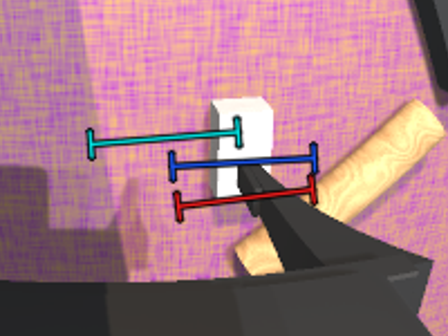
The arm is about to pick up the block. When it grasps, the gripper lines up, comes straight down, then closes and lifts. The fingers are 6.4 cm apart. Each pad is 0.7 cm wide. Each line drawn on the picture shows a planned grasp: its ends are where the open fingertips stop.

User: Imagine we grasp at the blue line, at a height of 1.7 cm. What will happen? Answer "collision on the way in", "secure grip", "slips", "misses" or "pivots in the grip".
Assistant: secure grip
